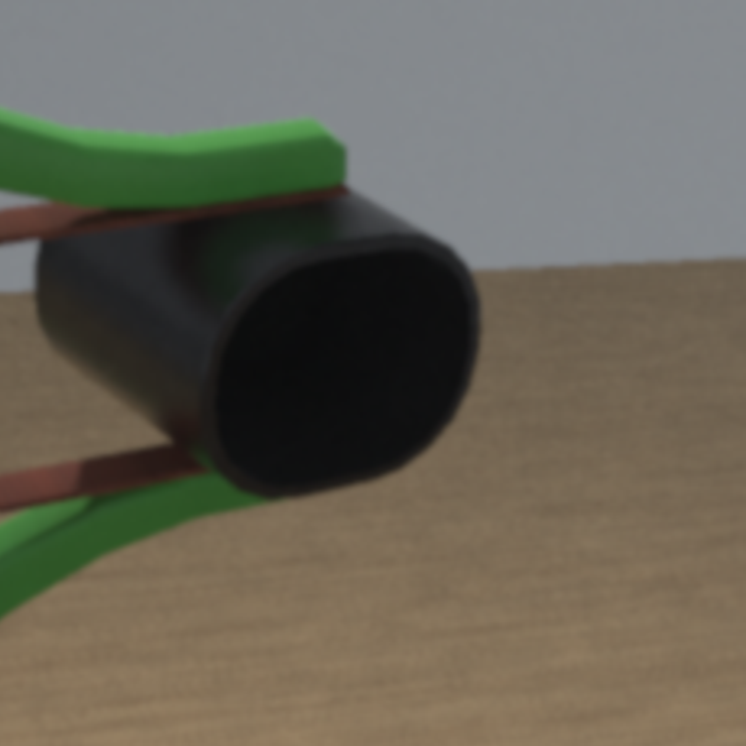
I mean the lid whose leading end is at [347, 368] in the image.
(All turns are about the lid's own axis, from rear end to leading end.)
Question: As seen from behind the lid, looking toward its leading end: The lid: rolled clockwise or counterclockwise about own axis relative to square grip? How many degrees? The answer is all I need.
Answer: 6° counterclockwise

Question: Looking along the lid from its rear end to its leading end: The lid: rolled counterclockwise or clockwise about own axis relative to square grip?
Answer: counterclockwise

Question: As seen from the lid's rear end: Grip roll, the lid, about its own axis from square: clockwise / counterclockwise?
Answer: counterclockwise

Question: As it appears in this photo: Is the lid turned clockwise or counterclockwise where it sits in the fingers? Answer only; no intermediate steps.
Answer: clockwise
